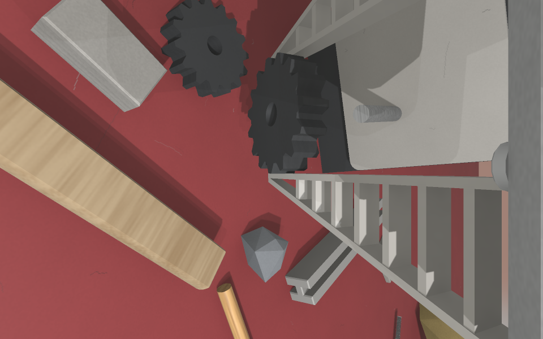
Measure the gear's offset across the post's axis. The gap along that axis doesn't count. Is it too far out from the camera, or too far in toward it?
Too far out from the camera, 4.4 mm.
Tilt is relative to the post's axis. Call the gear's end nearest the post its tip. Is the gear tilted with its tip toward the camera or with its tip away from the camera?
It's tilted 23° with its tip toward the camera.
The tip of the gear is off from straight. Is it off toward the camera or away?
toward
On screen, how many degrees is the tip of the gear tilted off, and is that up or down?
4°, down
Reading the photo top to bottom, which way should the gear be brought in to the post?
Toward the top
